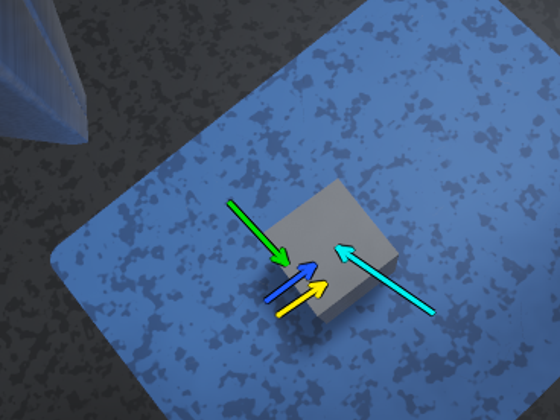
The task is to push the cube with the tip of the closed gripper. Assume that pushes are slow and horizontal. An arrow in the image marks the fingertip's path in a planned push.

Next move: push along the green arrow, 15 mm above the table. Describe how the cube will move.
It slides, and turns counterclockwise by about 35° (seen from above).
